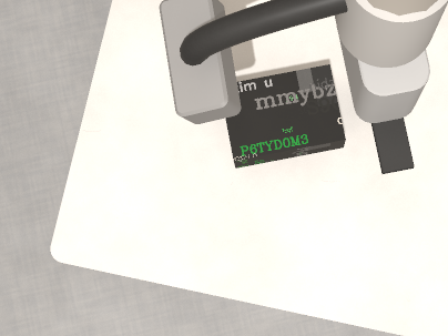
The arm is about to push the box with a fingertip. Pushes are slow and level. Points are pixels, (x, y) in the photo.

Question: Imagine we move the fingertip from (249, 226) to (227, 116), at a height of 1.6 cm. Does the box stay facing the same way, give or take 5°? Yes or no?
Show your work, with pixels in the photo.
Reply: In the photo, it goes mostly up.
The center of mass is at (282, 116).
The push's line passes left of the center of mass.
Pushing up, left of the center of mass, turns it clockwise.
Answer: No
